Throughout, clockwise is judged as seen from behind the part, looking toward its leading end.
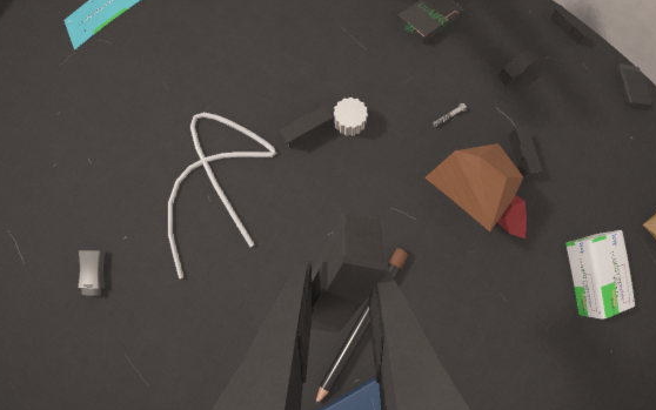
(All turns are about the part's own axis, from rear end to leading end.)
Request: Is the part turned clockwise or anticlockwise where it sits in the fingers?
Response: clockwise
